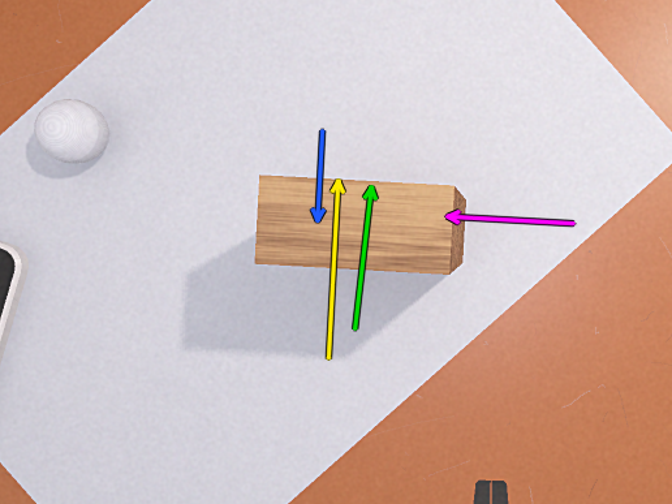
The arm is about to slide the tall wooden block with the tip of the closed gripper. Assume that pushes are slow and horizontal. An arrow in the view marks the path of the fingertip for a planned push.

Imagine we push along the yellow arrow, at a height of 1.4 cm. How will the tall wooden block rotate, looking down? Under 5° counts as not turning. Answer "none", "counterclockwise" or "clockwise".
clockwise
